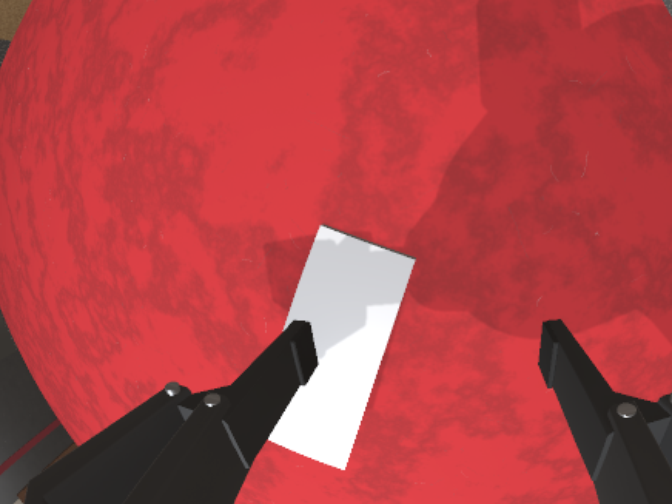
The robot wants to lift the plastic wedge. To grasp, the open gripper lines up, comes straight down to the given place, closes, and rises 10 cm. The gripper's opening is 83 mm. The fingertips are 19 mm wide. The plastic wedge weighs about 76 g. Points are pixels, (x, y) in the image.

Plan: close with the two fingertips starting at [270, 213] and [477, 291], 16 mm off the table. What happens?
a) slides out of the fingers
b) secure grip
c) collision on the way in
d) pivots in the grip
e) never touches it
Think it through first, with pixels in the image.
Way in: clear.
Between the pads: nothing. They close 9 mm short of it.
Answer: e
